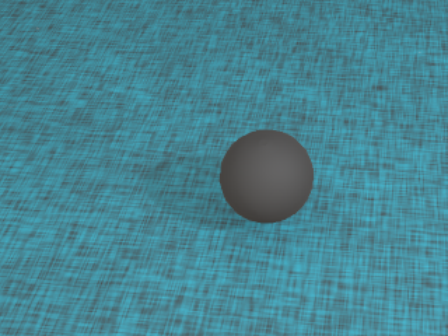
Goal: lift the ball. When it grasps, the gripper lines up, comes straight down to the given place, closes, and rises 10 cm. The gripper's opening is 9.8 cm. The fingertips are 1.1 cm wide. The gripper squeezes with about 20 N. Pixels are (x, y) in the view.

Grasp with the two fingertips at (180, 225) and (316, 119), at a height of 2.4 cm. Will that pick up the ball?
Yes.
